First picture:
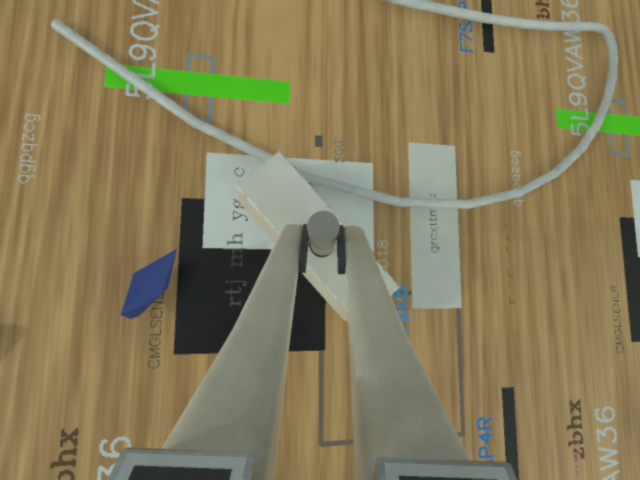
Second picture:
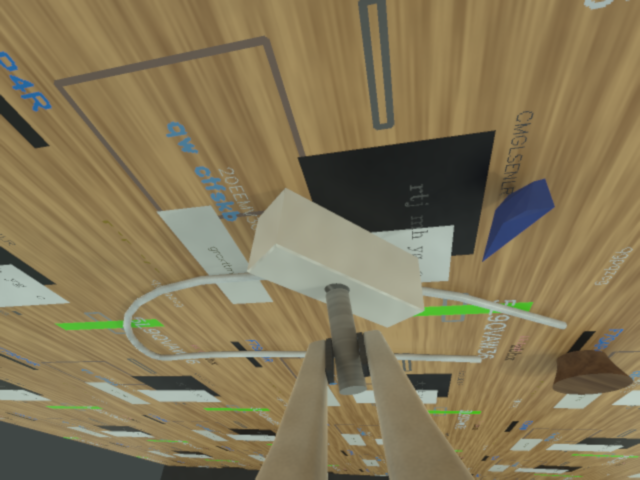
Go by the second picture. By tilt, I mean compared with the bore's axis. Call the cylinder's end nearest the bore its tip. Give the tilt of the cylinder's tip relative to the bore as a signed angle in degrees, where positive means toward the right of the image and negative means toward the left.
-10°
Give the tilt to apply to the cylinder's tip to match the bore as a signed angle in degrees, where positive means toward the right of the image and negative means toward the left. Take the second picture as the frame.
+10°
